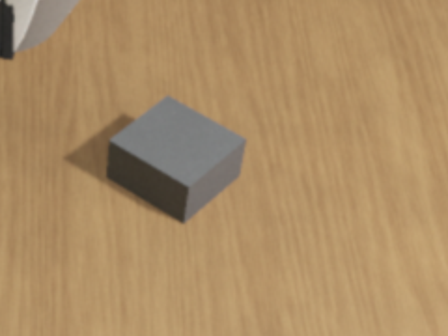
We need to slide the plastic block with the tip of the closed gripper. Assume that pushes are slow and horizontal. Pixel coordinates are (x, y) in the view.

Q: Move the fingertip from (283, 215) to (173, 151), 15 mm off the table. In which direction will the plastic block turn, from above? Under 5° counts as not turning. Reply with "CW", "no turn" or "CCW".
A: no turn
